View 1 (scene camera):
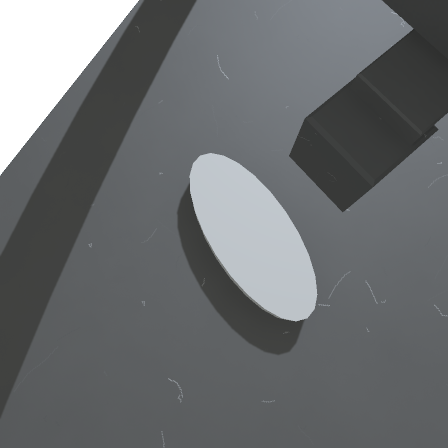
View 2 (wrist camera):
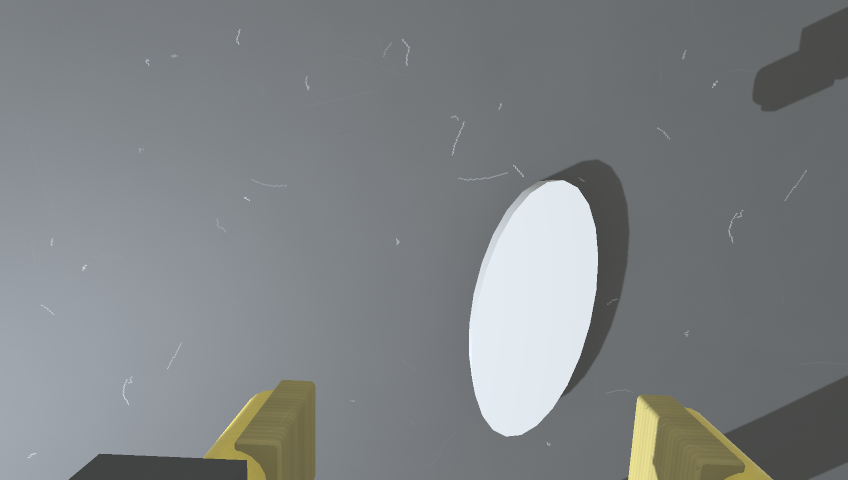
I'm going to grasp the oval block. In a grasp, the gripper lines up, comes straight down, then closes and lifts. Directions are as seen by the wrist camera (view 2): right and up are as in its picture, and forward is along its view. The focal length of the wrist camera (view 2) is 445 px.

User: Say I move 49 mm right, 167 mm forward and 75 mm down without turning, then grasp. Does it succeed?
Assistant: No.
